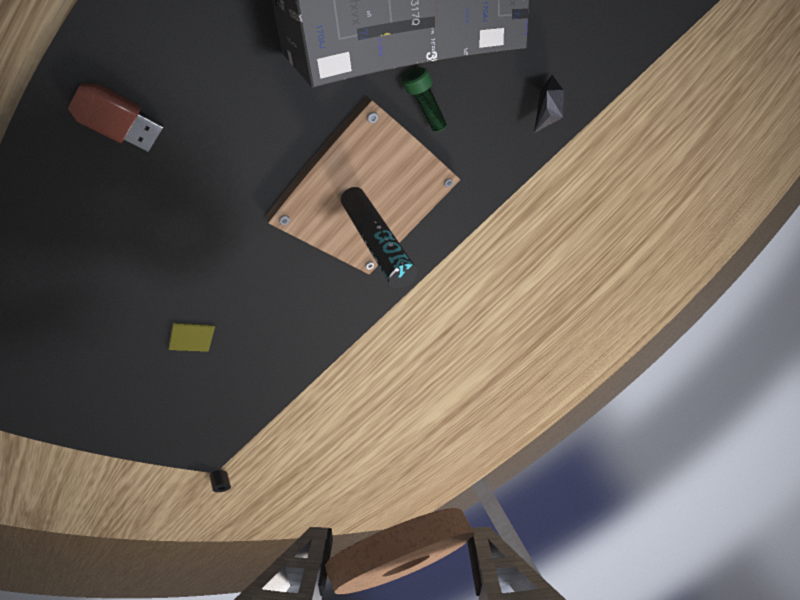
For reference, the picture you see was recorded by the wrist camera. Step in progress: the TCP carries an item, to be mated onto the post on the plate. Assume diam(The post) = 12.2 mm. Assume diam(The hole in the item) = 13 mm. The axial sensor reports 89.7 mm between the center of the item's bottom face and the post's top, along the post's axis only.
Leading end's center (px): [394, 542]
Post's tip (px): [403, 276]
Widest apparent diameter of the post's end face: 31 px
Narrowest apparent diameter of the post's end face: 20 px
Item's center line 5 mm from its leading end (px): [402, 559]
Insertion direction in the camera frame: [-0.40, -0.67, 0.62]
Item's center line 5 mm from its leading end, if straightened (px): [402, 559]
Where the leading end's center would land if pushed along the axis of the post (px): [295, 302]

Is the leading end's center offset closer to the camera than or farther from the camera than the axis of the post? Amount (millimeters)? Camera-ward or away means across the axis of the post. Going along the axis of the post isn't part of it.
14.1 mm closer

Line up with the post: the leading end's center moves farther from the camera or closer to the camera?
Farther

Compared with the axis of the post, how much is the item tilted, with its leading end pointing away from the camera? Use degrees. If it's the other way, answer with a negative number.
0
